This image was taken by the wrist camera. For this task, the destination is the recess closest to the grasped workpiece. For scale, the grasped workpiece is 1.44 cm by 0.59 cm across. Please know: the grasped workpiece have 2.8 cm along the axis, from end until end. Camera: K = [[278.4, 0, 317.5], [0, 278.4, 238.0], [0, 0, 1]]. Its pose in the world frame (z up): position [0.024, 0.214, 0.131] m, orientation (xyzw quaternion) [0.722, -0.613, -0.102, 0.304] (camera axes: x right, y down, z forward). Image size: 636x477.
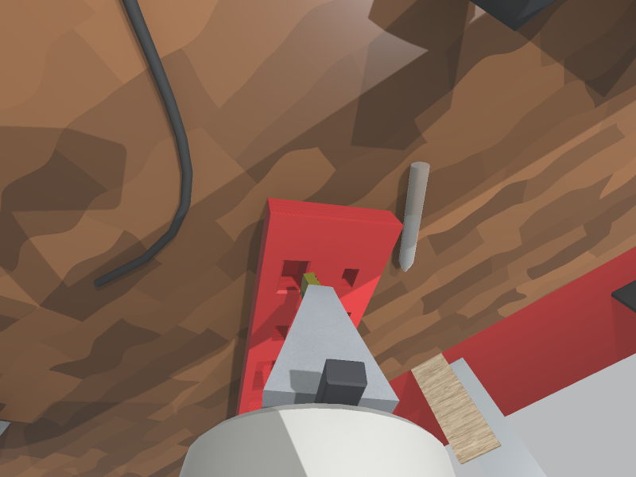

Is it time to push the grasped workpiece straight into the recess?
Not yet. Tilt the grasped workpiece's tail end 9.5° left and 3.8° toward the camera, pivoting on its tip. Turn it 4.6° clockwise, as seen from its tail end. Move the grasped workpiece 6 mm left. Then guide it straight in.
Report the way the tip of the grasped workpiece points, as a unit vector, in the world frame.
[0.00, 0.18, -0.98]
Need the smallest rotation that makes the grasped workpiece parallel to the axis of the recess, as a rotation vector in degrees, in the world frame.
[-10, 0, 0]
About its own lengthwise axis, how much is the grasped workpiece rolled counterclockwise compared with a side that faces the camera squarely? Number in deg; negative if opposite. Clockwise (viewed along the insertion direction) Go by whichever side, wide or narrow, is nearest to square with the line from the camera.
-27.0
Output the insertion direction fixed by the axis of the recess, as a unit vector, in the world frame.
[0.00, 0.00, -1.00]
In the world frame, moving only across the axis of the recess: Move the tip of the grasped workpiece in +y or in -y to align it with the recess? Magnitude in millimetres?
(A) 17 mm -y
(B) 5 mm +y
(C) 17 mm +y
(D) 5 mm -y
B
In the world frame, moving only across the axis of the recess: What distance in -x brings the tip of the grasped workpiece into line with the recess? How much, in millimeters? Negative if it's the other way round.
+3
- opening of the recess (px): [293, 277]
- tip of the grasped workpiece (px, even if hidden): [305, 281]
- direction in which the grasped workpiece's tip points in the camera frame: [-0.39, -0.57, 0.73]
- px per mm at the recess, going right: 1.8
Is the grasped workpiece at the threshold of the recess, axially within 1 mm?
no
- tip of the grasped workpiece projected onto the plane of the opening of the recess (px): [303, 273]
